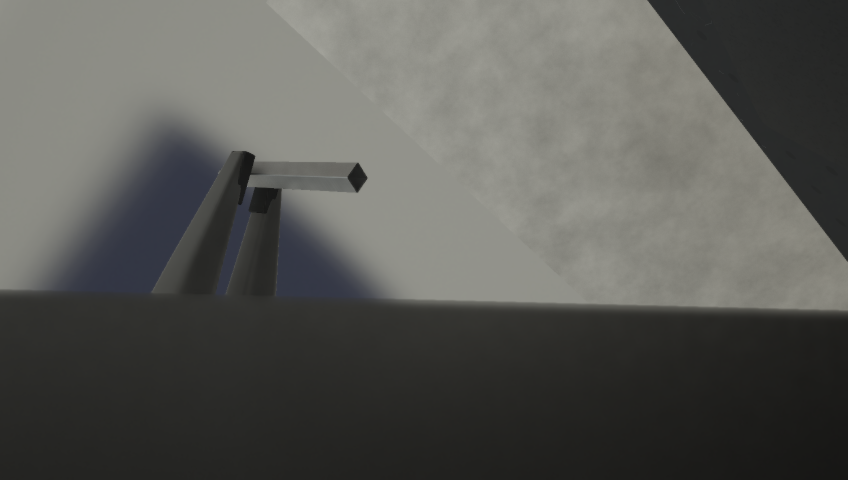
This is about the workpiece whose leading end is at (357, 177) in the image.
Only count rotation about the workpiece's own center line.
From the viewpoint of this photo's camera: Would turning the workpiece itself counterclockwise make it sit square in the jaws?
yes

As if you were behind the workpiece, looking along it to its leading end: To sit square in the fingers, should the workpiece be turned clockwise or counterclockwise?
clockwise

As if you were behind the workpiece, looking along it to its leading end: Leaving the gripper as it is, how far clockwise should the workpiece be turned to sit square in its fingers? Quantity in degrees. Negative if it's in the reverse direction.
26

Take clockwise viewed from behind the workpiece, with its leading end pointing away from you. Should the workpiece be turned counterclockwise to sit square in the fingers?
no
